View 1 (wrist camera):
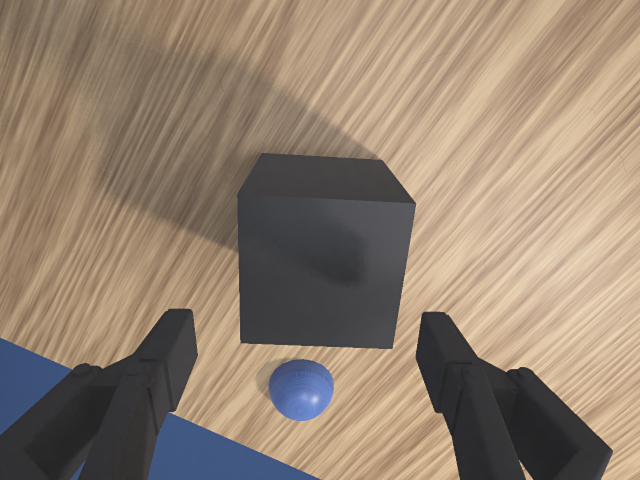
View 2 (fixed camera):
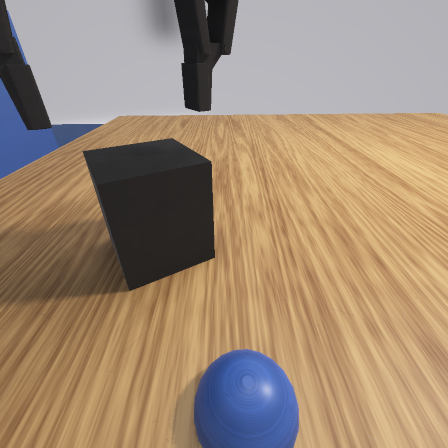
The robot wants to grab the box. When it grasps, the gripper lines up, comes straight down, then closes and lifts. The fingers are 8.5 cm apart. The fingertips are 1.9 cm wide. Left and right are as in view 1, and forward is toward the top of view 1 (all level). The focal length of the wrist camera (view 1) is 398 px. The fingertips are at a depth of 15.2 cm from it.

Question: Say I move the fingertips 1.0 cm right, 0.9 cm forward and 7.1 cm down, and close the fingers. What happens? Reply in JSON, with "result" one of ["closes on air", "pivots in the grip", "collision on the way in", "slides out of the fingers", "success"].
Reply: {"result": "success"}
